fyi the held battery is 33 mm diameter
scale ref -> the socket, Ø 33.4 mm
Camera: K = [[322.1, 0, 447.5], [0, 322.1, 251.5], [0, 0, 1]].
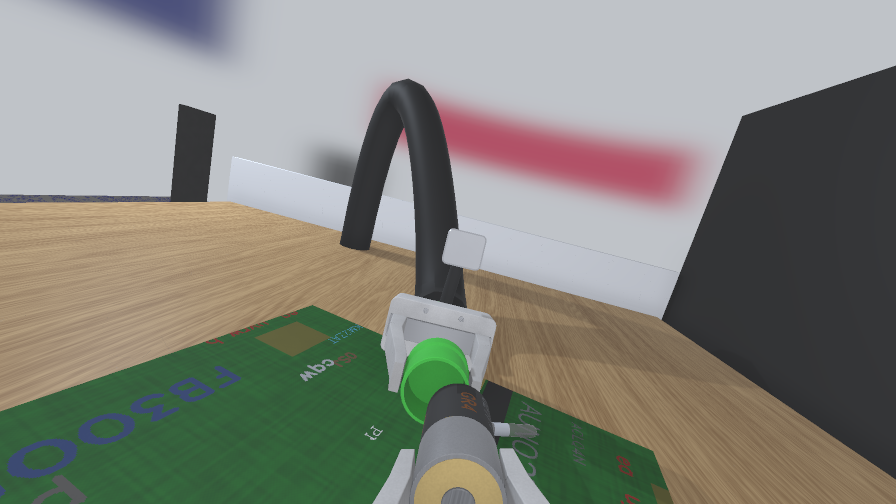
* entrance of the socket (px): (435,392)
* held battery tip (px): (457,414)
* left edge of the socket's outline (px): (403,392)
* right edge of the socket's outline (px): (466,391)
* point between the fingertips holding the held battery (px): (457,470)
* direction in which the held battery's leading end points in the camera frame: [0.03, 0.02, 1.00]
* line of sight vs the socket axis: 23°
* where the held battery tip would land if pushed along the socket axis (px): (457,411)
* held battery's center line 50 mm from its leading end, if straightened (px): (463,482)
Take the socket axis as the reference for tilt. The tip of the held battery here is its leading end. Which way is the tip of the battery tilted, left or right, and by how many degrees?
Right, 2 degrees
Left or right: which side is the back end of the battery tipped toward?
Left
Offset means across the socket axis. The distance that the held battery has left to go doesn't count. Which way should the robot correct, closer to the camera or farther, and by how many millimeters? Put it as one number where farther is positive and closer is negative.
-10.6 mm
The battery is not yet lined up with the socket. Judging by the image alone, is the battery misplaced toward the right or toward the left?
Toward the right
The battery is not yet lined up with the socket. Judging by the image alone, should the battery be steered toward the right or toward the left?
Toward the left
